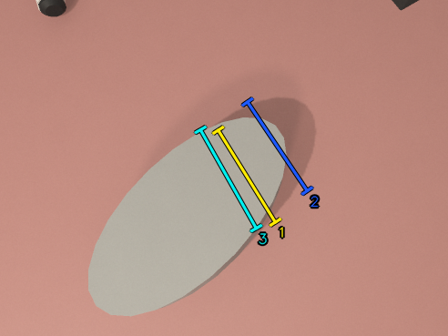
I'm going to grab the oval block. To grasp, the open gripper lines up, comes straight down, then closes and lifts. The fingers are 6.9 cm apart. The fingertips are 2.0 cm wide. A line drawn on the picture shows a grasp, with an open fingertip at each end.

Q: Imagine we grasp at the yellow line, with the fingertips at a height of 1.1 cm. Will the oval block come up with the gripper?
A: Yes
